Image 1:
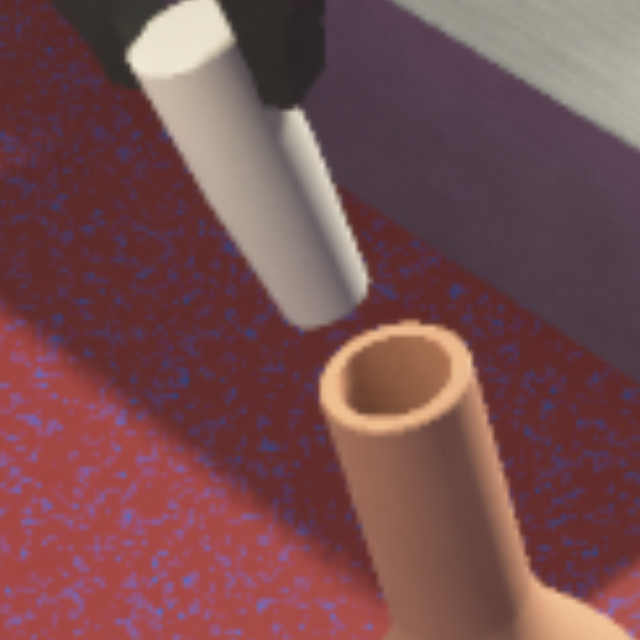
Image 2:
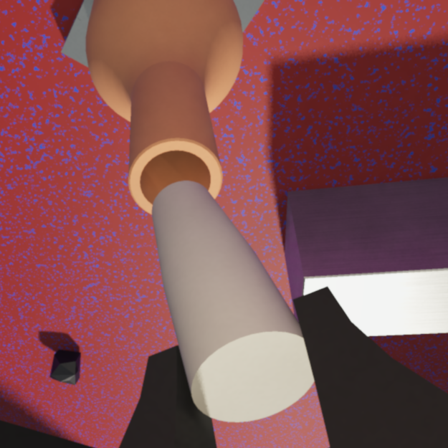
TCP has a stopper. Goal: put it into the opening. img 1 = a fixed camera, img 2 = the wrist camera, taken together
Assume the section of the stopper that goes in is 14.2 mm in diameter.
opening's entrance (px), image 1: (394, 375)
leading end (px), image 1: (326, 296)
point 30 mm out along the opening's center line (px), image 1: (339, 194)
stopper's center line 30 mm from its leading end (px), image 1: (225, 101)
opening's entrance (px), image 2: (175, 182)
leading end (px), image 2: (182, 209)
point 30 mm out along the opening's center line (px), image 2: (183, 281)
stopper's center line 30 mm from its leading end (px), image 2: (231, 323)
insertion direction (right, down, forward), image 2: [0.00, -0.68, 0.73]
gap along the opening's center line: 17.1 mm
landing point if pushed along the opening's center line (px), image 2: (177, 159)
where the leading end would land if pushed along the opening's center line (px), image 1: (358, 396)
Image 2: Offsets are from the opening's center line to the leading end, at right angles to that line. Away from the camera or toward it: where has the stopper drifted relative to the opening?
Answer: Toward it
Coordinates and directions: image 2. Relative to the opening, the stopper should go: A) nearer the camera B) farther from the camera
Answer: B
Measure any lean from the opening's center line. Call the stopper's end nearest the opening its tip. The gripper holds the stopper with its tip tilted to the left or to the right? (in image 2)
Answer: The tip is tilted to the left.
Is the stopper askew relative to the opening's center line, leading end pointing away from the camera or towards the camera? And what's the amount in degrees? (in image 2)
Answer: away, 4.6 degrees
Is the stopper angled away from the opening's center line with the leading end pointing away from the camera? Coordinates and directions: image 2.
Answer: yes
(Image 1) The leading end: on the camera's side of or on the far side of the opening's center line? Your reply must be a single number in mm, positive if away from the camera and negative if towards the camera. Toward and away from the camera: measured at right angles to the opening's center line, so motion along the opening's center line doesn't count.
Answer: -1.6
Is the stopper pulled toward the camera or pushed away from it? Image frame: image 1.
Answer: pulled
